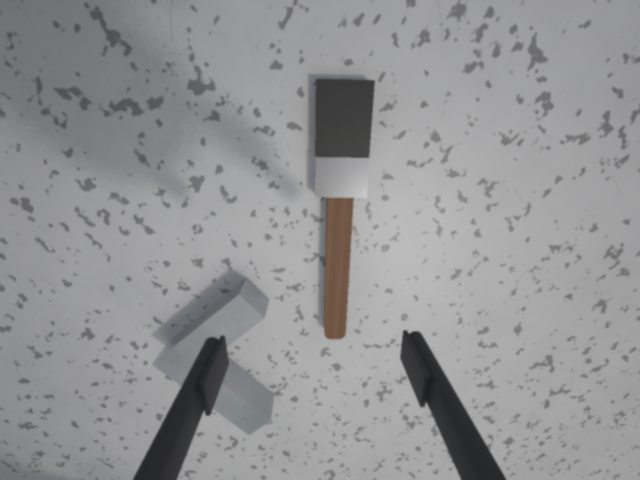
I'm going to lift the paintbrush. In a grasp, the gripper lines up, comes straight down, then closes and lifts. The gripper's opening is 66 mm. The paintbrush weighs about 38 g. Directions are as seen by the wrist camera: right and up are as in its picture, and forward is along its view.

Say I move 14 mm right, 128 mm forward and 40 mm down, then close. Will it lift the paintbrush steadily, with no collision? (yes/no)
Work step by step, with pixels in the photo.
Open fingertips: (295, 337) and (373, 334)
Their height above the table: 8 mm
Way in: clear.
The fingers overlap it by 4 mm from their tips.
Width at the pads: 17 mm
Once gripped, the pads press on it head-on.
Weight: about 38 g
Center of mass: (339, 208), 107 mm horizontally from the middle of where it's gripped
The pads can hold that.
Answer: yes
